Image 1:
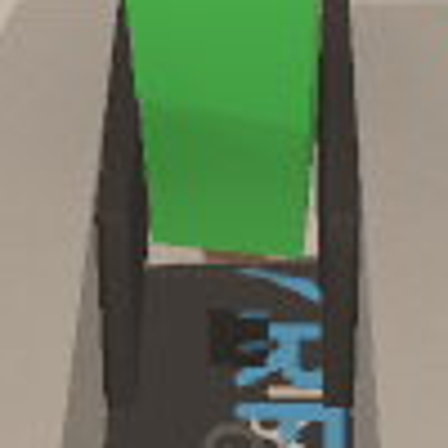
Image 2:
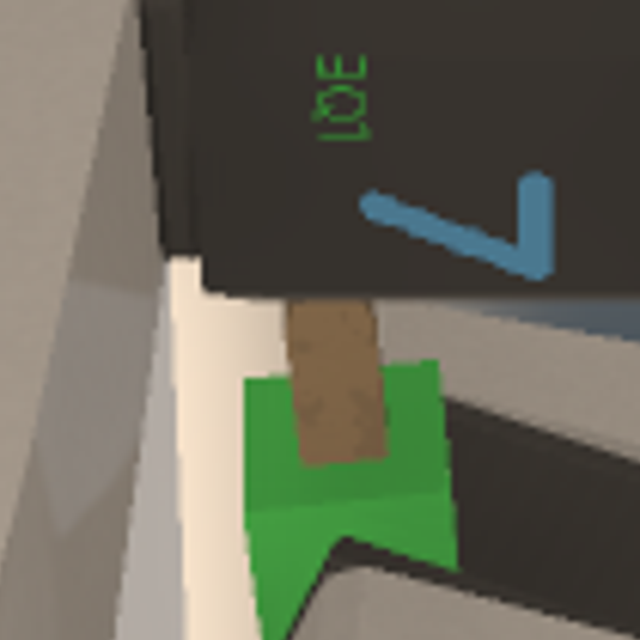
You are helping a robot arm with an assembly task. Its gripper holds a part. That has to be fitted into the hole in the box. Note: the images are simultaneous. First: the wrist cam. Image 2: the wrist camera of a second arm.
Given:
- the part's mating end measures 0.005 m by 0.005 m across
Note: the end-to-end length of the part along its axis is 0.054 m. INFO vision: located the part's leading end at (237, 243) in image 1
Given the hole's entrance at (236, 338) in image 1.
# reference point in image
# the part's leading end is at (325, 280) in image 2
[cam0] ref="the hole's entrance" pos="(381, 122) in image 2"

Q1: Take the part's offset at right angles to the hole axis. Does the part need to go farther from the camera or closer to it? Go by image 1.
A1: Closer to the camera, by 3 mm.
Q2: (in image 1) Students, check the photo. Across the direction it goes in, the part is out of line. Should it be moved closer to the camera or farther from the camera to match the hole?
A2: Closer
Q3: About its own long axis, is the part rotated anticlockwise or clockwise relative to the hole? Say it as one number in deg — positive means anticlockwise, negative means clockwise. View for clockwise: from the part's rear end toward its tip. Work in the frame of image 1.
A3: -5
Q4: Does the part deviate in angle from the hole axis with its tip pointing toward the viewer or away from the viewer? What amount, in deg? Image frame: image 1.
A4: 4° away
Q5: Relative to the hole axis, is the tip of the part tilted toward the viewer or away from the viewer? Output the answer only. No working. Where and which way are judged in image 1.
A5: Away
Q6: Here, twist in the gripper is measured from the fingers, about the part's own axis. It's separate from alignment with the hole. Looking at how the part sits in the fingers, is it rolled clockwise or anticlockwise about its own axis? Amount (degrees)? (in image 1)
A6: 6° clockwise
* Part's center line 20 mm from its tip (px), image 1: (234, 128)
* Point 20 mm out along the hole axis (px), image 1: (235, 224)
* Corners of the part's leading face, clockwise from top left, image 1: (217, 221), (261, 225), (257, 265), (212, 261)
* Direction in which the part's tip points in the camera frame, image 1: [0.01, 0.47, 0.88]
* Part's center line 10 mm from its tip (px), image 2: (341, 417)
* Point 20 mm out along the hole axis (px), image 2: (388, 406)
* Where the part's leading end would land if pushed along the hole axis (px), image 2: (319, 123)
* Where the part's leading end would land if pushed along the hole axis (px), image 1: (238, 303)
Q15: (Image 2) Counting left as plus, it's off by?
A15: 3 mm
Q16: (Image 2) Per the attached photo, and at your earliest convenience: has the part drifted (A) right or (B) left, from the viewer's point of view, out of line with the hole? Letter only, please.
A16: B
